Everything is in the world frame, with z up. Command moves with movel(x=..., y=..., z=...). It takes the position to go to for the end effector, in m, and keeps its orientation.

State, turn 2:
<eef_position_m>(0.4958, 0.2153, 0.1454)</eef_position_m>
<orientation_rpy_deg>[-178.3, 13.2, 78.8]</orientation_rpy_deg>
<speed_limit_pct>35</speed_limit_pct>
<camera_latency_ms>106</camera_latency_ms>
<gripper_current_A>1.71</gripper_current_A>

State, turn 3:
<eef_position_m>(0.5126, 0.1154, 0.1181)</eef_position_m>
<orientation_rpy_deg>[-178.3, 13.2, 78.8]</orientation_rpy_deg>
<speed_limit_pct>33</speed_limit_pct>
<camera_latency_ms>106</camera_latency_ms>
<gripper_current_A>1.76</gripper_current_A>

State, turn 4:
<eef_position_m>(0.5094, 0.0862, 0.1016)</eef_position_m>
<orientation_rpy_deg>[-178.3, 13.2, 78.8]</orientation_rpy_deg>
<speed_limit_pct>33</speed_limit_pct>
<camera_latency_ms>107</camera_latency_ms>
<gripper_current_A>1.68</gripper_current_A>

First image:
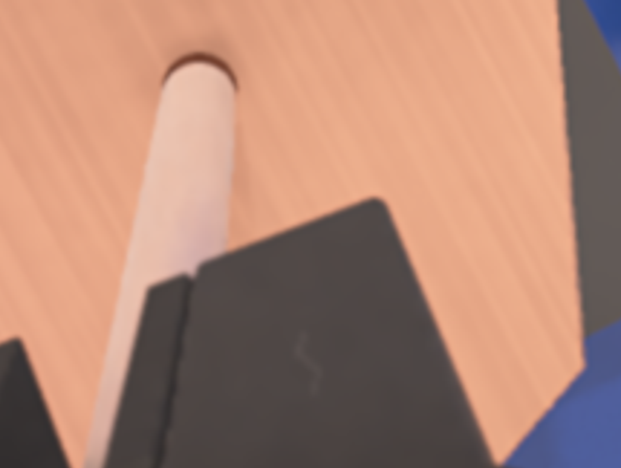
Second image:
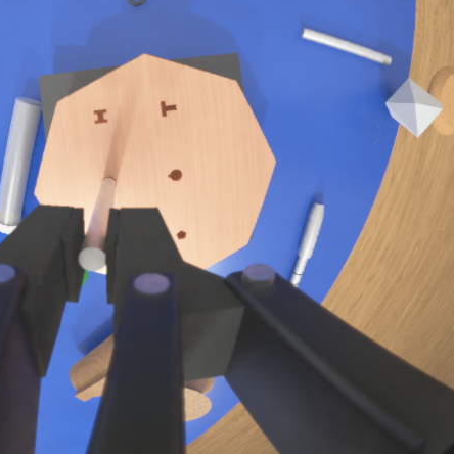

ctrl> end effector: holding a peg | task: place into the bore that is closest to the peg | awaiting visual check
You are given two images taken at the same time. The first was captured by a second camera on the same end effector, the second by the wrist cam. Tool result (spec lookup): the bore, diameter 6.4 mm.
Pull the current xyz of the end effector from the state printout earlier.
(0.5094, 0.0862, 0.1016)

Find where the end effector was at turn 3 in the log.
(0.5126, 0.1154, 0.1181)
